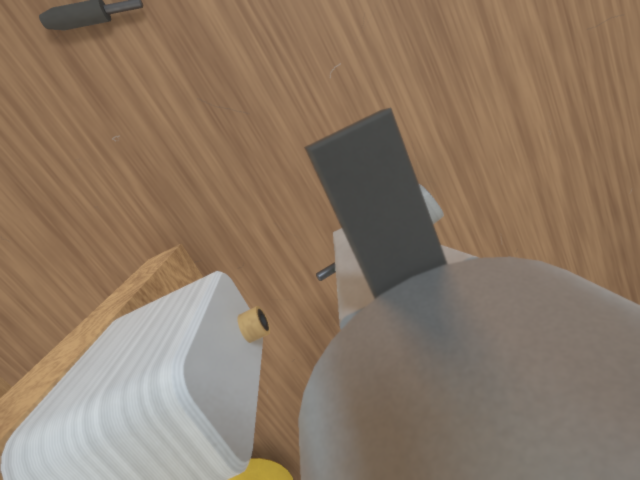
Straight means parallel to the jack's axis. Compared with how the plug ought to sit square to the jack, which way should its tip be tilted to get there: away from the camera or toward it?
Away from the camera
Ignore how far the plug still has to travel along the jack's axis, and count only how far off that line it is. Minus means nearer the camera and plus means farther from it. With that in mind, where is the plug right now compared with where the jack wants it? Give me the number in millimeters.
+21 mm
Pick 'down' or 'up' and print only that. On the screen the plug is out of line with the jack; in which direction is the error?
up
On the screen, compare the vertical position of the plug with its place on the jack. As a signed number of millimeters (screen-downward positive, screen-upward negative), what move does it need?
+6 mm
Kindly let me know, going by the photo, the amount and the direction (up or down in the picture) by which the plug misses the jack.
Up, 6 mm
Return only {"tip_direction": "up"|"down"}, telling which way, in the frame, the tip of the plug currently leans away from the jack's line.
{"tip_direction": "down"}
